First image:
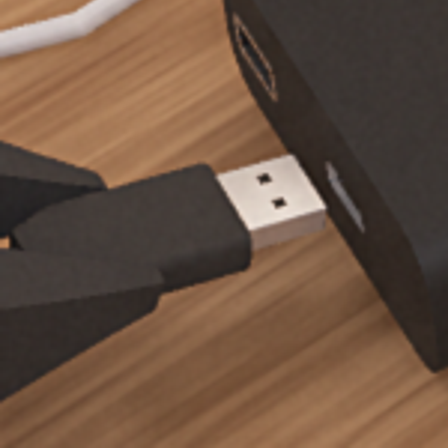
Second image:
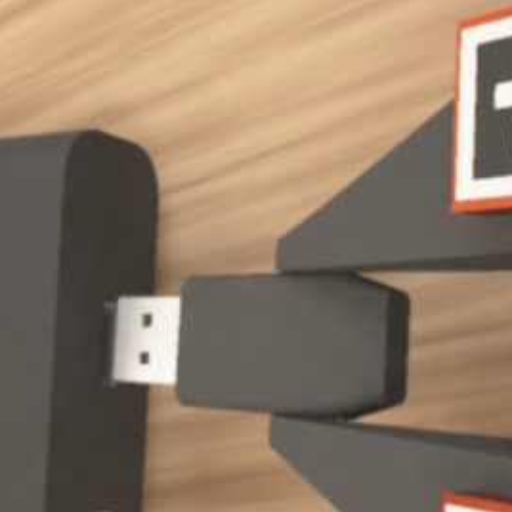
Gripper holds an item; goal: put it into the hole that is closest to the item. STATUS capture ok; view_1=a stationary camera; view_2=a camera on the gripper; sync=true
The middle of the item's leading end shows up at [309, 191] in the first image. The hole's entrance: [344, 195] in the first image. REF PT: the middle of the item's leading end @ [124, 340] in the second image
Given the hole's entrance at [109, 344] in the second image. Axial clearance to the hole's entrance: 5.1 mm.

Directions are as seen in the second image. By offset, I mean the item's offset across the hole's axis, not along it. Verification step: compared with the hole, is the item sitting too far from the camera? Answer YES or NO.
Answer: NO
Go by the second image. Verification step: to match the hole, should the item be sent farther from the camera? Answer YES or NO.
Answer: YES
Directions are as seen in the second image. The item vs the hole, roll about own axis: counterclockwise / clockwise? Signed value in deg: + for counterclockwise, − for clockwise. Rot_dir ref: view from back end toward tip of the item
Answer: -2
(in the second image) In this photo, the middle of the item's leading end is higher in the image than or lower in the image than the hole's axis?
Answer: higher
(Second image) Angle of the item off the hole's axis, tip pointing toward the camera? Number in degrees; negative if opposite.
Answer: -9
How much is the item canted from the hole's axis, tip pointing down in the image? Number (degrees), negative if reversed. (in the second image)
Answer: 1
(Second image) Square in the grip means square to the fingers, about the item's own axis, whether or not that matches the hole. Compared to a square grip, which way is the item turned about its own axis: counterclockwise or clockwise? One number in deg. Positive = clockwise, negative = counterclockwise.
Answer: 4
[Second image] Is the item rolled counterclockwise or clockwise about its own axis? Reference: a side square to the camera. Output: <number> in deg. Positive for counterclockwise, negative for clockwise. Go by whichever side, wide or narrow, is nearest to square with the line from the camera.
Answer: -4
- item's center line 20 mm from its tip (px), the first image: [173, 230]
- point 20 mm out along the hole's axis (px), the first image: [211, 248]
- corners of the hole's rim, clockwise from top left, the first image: [325, 157], [359, 210], [363, 233], [329, 180]
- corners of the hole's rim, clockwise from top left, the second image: [103, 302], [120, 305], [115, 384], [98, 384]
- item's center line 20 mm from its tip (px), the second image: [243, 343]
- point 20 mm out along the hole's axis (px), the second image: [232, 350]
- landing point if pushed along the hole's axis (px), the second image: [95, 338]
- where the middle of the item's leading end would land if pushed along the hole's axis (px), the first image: [343, 178]
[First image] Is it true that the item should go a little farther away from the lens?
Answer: Yes
